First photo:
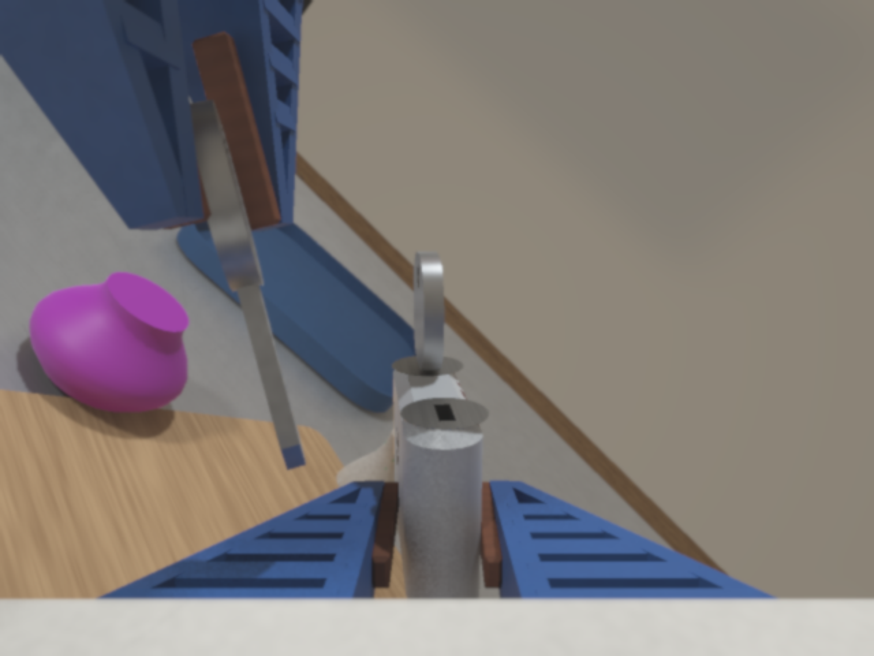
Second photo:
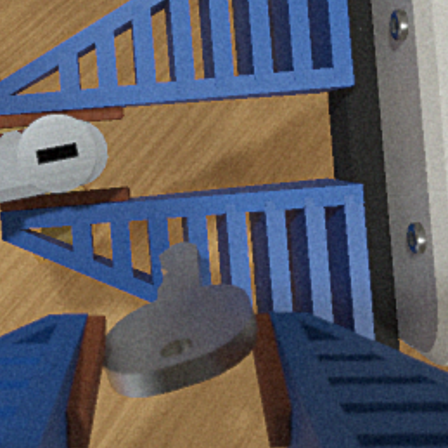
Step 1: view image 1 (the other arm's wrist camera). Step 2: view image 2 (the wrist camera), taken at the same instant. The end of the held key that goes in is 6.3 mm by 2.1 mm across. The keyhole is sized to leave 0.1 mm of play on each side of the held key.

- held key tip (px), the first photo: (296, 465)
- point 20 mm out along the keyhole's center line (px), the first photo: (445, 269)

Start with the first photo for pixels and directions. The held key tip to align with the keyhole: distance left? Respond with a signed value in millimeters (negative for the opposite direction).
-18.4

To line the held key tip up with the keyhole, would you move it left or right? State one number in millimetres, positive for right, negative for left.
+18.4
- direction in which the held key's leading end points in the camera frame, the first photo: [0.23, 0.97, 0.12]
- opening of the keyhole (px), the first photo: (444, 412)
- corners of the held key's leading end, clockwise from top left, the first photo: (287, 465), (305, 460), (306, 464), (287, 470)

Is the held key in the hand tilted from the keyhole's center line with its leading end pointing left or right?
right

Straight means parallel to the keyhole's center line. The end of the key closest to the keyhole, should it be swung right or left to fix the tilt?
It should be swung left.

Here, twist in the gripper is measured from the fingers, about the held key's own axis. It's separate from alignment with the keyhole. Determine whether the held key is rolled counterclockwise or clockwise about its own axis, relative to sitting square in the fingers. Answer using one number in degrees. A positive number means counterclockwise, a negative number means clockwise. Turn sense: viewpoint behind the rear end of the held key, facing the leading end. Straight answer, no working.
+18
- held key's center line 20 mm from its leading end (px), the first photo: (249, 291)
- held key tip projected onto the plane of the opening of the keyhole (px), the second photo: (179, 249)

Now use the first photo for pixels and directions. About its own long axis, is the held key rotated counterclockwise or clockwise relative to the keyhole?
counterclockwise
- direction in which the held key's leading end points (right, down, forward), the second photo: [-0.02, -0.22, 0.97]

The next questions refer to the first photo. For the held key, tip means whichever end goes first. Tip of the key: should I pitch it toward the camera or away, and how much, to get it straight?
Away, 8°

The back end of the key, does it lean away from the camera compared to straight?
Yes

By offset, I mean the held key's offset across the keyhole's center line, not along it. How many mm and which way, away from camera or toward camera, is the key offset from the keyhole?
16.4 mm toward the camera.

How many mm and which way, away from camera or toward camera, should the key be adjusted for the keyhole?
16.4 mm away from the camera.
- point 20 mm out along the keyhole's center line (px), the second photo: (50, 154)
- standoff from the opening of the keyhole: 0.5 mm
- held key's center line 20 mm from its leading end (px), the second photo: (179, 302)
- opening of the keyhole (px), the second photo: (57, 153)
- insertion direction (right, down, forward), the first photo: [0.00, 0.97, 0.23]
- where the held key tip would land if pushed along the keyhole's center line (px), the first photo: (296, 469)
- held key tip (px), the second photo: (179, 249)
